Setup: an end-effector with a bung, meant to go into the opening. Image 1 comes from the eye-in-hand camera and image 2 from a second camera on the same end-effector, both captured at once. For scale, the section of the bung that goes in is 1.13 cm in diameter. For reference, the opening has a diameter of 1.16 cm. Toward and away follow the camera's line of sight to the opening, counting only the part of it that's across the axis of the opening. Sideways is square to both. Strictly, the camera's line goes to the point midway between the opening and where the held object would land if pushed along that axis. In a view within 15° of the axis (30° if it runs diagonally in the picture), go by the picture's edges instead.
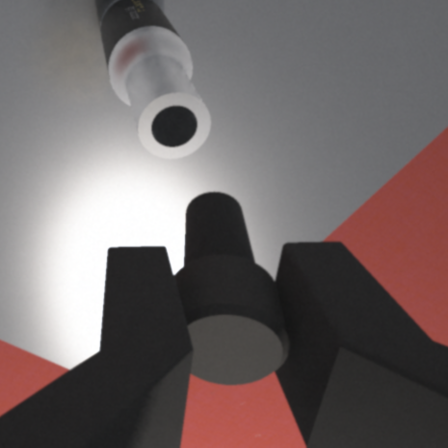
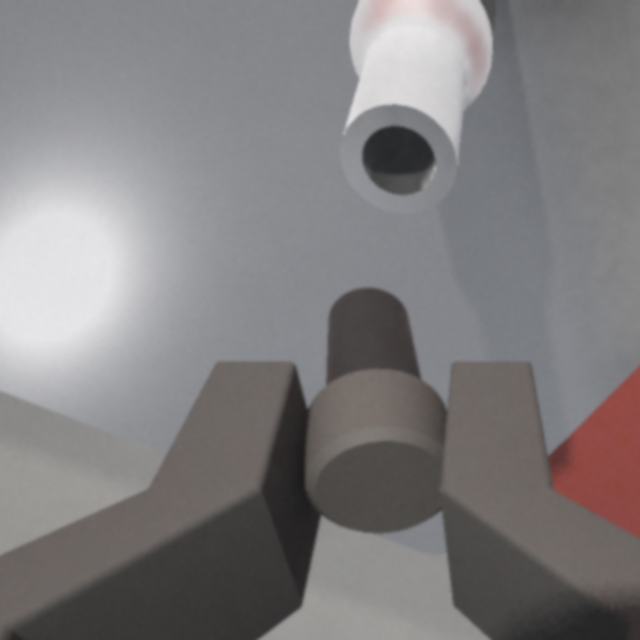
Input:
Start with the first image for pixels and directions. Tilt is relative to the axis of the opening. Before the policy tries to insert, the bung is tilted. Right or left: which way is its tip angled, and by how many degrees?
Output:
Right, 10 degrees
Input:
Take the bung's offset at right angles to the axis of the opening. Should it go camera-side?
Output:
No.
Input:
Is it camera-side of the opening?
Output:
Yes.
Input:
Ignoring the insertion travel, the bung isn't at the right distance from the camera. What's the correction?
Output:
Move it farther from the camera.
